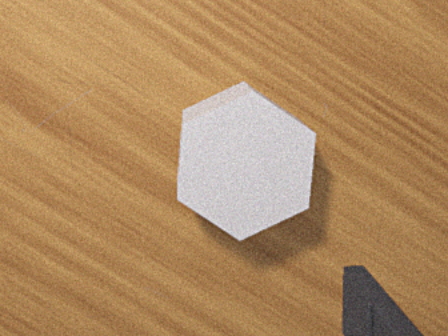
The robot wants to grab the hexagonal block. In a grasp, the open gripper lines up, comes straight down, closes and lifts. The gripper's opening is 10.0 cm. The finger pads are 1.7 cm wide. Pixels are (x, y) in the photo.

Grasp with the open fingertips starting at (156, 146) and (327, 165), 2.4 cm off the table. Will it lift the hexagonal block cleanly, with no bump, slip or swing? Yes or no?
Yes
